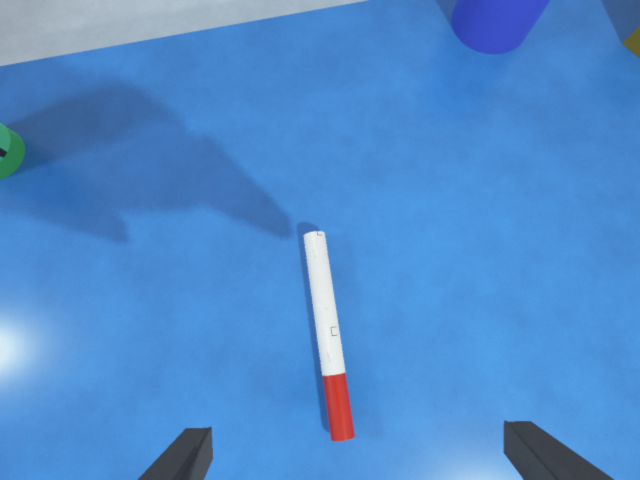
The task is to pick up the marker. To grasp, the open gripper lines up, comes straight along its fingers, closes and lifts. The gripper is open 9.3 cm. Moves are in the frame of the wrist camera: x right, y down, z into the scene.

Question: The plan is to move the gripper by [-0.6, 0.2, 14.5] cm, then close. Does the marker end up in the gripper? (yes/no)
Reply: yes
